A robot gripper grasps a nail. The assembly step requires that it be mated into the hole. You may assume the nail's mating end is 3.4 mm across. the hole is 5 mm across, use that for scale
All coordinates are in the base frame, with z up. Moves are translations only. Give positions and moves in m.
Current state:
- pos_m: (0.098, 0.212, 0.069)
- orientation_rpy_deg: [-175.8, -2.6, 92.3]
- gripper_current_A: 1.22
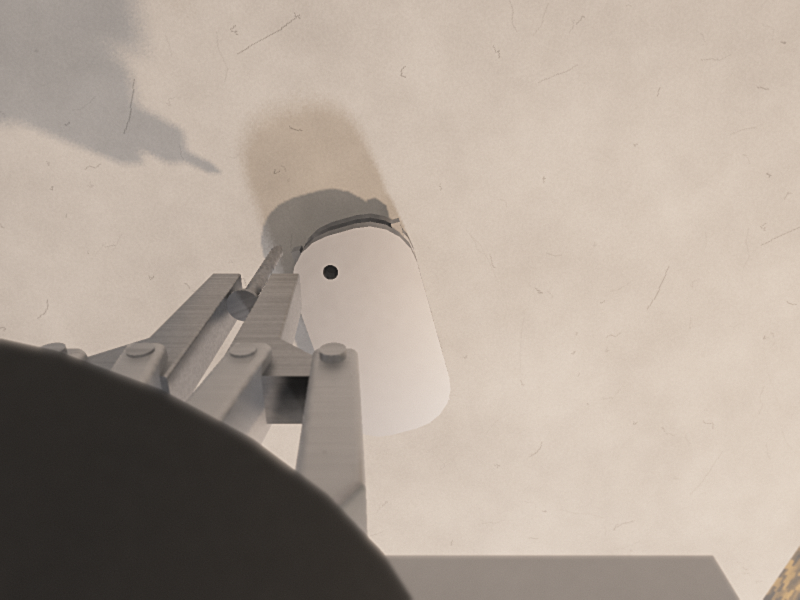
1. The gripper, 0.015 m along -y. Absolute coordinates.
(0.098, 0.197, 0.069)
